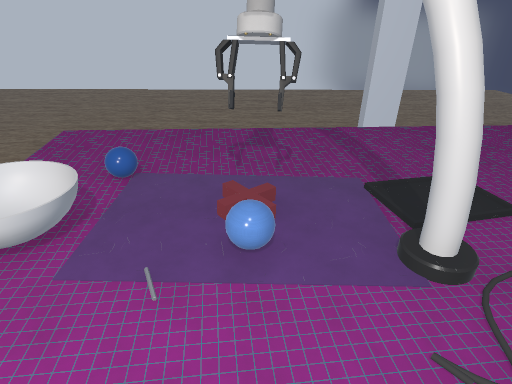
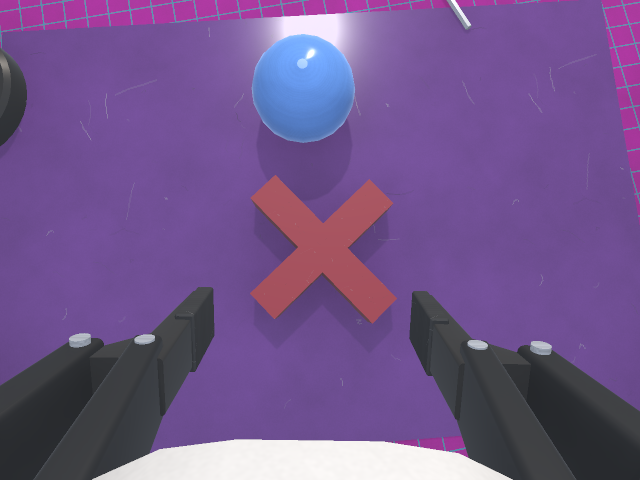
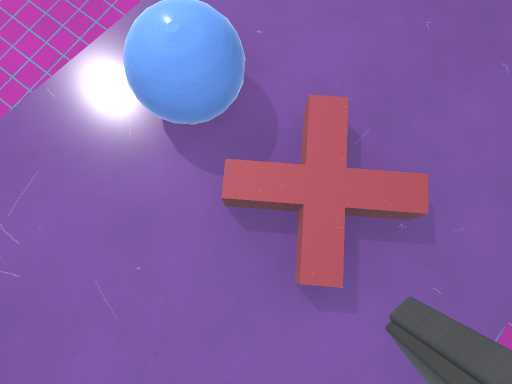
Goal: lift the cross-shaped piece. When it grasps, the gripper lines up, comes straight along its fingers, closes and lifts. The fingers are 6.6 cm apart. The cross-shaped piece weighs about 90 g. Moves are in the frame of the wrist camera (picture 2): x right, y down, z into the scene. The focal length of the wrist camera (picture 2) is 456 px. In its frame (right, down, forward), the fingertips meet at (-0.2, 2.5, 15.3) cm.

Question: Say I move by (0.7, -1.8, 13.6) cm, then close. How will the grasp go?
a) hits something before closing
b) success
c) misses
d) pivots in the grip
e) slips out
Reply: b

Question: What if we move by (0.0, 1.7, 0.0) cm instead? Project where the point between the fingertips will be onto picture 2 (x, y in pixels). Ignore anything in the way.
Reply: (312, 363)

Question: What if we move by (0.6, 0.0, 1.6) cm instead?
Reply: (329, 306)
